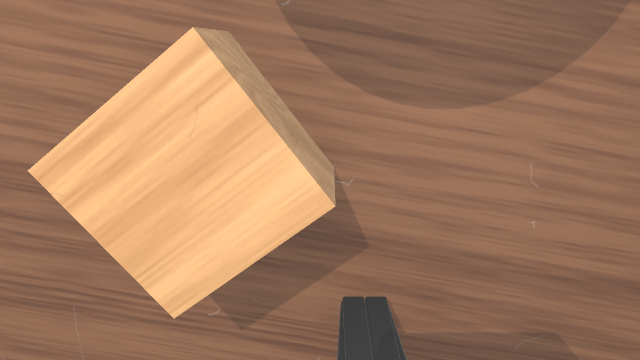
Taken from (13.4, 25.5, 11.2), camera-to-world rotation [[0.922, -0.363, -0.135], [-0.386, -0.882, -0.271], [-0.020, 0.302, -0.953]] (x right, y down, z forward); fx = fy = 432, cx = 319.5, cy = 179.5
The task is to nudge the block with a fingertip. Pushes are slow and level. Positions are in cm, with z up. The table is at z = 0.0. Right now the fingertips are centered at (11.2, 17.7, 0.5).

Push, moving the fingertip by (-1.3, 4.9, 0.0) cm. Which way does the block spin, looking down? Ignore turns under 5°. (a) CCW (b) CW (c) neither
c
